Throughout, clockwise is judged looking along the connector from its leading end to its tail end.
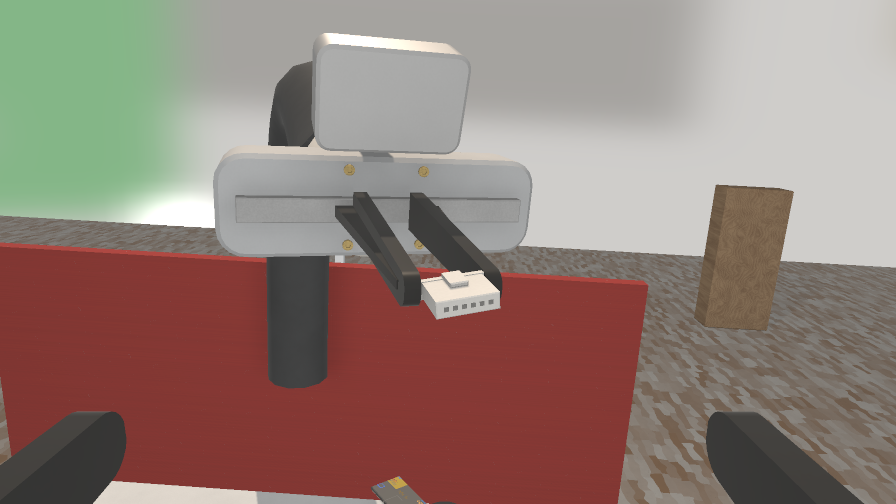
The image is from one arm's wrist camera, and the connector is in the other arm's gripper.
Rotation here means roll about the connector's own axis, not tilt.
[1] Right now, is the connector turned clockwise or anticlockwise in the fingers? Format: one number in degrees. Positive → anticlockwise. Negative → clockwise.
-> 7
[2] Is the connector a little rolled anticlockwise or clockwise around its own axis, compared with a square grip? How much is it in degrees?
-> Anticlockwise, 7°
